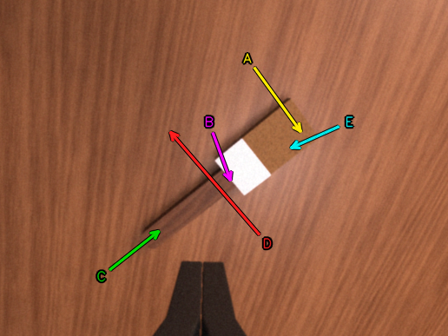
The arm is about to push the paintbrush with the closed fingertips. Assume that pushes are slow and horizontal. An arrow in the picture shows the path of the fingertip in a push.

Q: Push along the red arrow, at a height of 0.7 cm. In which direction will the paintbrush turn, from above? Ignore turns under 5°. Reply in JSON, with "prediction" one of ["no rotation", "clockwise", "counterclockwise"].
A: {"prediction": "clockwise"}
